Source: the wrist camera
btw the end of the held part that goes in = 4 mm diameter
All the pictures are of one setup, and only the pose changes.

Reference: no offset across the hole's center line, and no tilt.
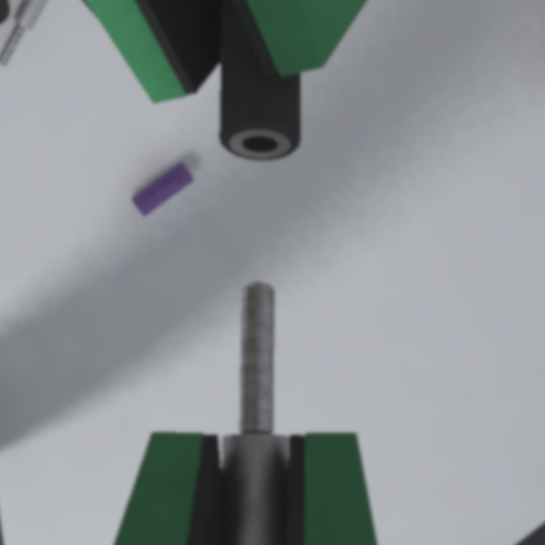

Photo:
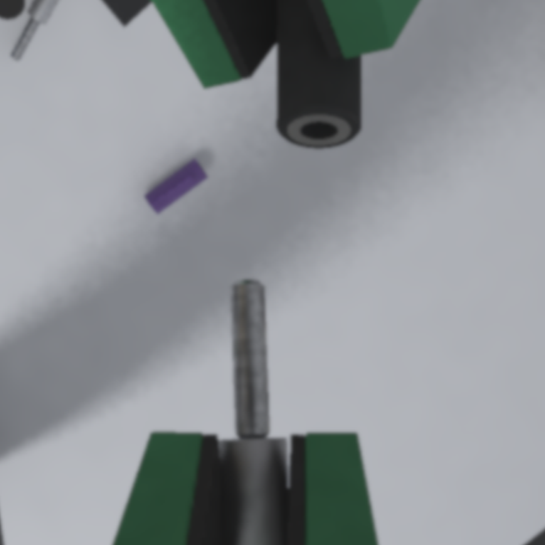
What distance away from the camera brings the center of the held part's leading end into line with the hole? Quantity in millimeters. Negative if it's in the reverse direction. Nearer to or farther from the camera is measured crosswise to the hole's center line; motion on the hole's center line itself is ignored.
-2
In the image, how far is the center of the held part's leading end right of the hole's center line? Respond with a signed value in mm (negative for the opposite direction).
-8
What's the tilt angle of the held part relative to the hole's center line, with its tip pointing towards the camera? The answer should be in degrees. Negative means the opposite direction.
7
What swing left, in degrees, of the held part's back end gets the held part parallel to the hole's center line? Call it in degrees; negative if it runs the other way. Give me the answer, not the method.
2
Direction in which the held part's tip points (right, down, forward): [-0.04, -1.00, 0.01]

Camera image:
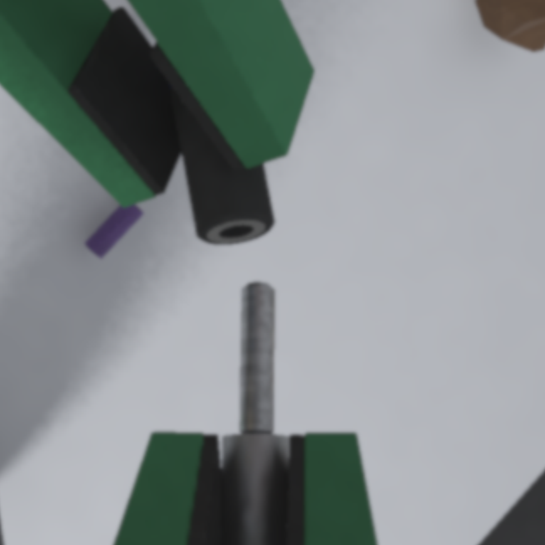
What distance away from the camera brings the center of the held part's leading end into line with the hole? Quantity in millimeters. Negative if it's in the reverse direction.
4
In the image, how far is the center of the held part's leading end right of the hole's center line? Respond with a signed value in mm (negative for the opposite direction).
1
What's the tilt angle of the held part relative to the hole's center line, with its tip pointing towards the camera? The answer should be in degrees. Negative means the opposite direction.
-1
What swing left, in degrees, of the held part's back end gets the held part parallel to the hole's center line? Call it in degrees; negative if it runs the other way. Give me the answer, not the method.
-11
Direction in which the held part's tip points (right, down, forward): [0.00, -0.99, 0.14]

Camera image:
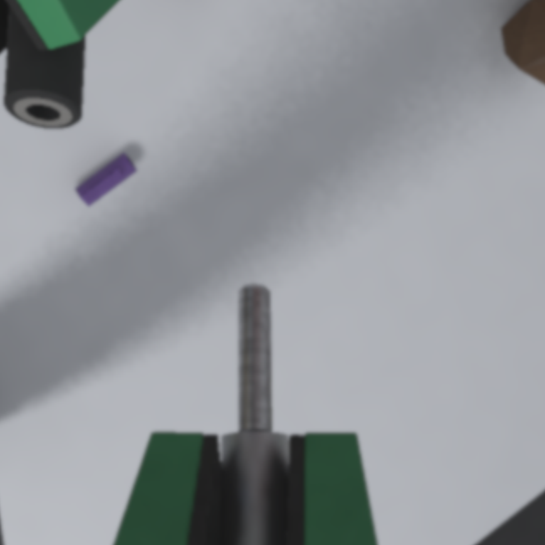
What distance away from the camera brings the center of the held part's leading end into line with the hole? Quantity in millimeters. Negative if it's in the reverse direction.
13
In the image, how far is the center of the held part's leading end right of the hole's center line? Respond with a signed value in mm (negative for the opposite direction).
27
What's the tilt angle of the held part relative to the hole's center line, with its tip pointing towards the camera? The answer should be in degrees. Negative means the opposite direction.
-3
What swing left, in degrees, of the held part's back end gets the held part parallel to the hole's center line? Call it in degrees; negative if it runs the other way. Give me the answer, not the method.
1
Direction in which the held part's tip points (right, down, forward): [-0.02, -0.98, 0.19]

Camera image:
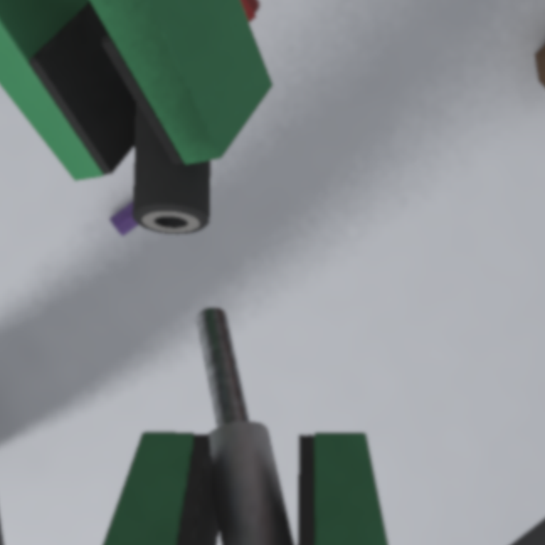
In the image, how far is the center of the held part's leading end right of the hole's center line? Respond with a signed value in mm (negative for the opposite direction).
5
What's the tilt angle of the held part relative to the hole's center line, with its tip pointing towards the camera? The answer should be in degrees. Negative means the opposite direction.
-22
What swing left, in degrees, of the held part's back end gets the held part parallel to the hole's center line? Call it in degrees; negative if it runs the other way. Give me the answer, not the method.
10
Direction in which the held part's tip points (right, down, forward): [-0.23, -0.86, 0.46]

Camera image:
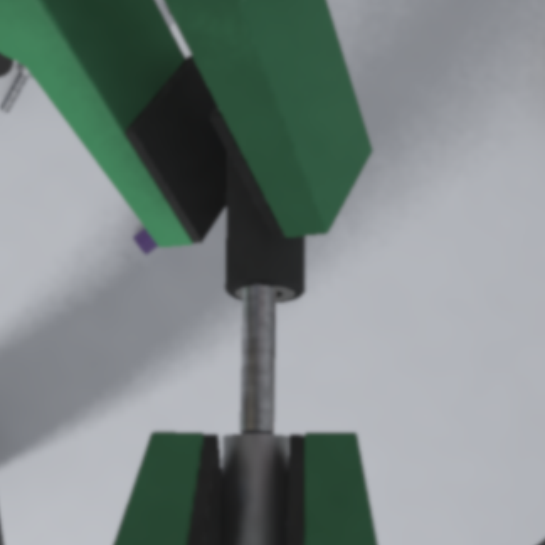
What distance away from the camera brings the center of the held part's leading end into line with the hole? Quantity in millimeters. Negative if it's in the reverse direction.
4
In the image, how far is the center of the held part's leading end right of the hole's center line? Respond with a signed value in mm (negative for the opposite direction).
-1
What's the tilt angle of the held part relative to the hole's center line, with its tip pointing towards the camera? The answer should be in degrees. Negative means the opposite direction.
0
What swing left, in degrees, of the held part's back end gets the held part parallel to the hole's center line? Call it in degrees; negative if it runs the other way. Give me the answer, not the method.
0
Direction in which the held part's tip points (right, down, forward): [0.01, -0.99, 0.14]

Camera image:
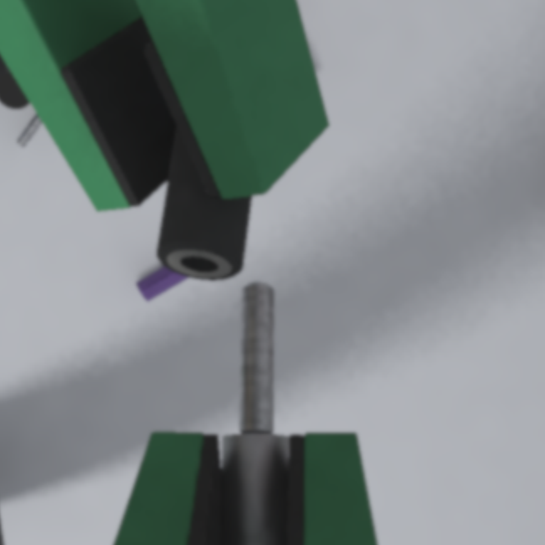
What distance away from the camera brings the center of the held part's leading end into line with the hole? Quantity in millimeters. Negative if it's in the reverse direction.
-3
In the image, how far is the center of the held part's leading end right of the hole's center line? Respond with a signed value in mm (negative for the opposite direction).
7
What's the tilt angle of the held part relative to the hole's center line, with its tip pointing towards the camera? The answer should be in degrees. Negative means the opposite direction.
6
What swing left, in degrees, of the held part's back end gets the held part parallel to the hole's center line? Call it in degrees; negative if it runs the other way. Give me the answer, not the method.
6
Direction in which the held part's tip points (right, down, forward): [0.00, -0.99, 0.14]

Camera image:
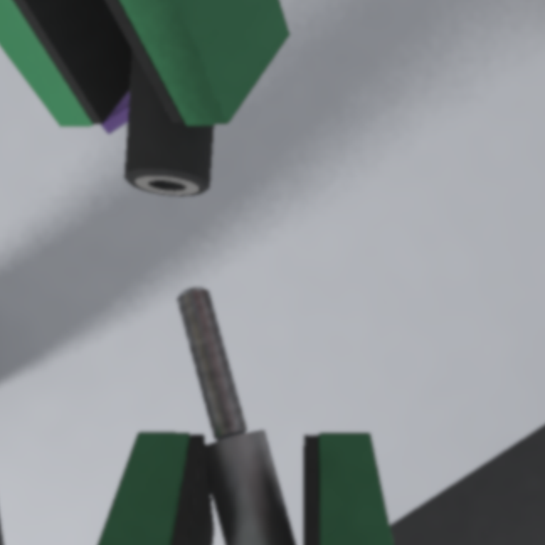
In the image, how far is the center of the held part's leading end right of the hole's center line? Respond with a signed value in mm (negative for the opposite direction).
4
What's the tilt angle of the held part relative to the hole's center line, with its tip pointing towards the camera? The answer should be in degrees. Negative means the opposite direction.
-8
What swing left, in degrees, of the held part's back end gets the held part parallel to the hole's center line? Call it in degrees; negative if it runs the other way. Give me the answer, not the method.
18
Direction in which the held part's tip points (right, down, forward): [-0.27, -0.96, 0.09]
